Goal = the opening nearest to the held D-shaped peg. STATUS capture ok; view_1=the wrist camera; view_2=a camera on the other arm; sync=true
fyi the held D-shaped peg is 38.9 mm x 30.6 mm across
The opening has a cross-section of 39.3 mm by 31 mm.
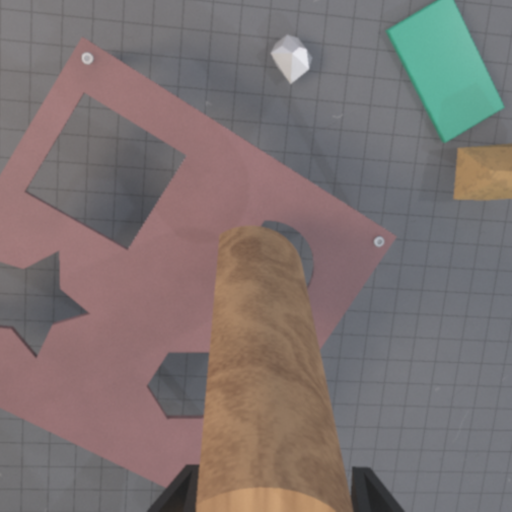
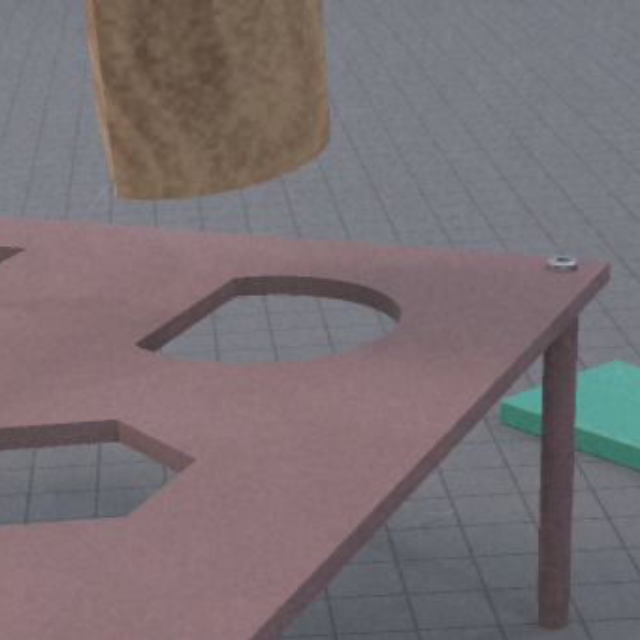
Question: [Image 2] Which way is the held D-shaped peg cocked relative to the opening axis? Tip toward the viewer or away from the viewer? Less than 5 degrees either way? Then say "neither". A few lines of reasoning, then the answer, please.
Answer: Tip at [187, 145]
10 mm back along its center line: [179, 74]
If it were straight, that would be at [183, 71]
The difference has a component of 1.7 px toward the viewer
At about 1.39 px/mm, that's 1.7 / 1.39 = 1.2 mm
Its back end leans asin(1.2 / 10) = 7° that way, so its tip points away from the viewer
=> away
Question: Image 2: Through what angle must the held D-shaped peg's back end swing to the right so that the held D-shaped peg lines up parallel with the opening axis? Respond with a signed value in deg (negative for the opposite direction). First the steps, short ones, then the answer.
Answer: Tip at [187, 145]
10 mm back along its center line: [179, 74]
If it were straight, that would be at [183, 71]
The difference has a component of 3.7 px to the left
At about 7.47 px/mm, that's 3.7 / 7.47 = 0.5 mm
Its back end leans asin(0.5 / 10) = 3° that way, so its tip points to the right
=> +3
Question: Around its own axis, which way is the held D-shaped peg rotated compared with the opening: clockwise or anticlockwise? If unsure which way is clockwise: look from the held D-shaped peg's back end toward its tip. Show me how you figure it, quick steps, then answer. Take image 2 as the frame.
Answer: Across its tip, its midline runs from [76, 161] to [297, 129]
Matched to the opening, that would run from [89, 139] to [290, 152]
So it's rolled about 32° anticlockwise
=> anticlockwise
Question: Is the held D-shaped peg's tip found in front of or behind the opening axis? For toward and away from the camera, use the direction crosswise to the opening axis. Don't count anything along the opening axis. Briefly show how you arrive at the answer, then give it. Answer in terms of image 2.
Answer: Image 2: tip at [187, 145], opening at [259, 316]
Image 1: tip at [250, 275], opening at [266, 267]
Let g be the gap along the axis, d the offset away from image 2's camera, and s the offset to the right in image 2
s ≈ -8.8 mm
In image 2 it looks 23.6 mm out along the axis: 0.95 g + 0.3 d + 0.01 s = 23.6
In image 1 it looks 0.6 mm out along the axis: 0.31 g - 0.86 d + 0.4 s = 0.6
Solving: g = 23.7 mm, d = 3.8 mm
=> behind
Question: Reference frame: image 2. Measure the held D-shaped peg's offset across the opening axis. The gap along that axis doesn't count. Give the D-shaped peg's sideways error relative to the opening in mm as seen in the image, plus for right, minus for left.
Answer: -8.8 mm
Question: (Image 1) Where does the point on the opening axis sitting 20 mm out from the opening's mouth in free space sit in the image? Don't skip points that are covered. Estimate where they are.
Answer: [271, 283]
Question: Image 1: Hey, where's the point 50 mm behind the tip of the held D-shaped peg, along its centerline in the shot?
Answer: [252, 345]
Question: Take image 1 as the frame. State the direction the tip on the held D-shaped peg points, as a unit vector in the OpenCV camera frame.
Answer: [-0.07, -0.33, 0.94]
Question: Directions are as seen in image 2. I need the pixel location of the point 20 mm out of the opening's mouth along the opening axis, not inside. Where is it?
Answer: [253, 174]
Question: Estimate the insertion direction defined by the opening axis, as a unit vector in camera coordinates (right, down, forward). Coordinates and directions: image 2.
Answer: [0.06, 0.92, 0.39]
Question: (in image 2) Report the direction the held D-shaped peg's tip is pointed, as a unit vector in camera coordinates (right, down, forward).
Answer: [0.11, 0.86, 0.50]
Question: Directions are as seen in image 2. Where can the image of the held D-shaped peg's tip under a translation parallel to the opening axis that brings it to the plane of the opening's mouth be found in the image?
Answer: [195, 311]
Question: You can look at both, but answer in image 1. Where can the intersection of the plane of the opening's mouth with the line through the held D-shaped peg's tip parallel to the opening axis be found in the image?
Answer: [245, 257]
